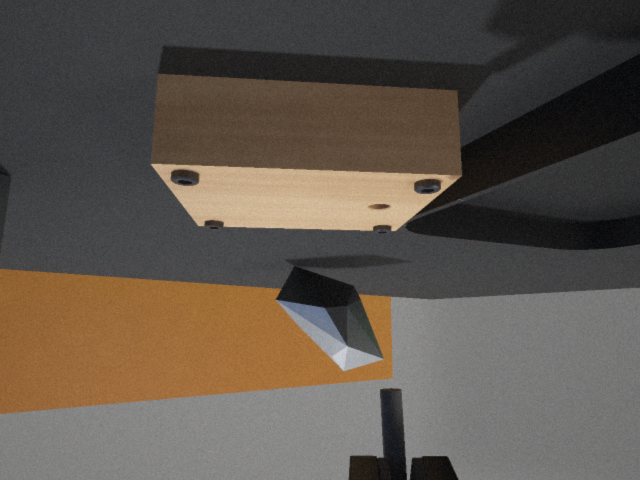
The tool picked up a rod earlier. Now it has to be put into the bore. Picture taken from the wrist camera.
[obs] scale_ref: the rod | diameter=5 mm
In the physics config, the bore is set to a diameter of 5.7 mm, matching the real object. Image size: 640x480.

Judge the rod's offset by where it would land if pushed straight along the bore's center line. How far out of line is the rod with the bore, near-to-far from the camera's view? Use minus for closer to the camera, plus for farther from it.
-3.1 mm
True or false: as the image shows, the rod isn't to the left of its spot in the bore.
True
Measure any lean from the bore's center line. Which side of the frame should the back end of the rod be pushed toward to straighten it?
Left
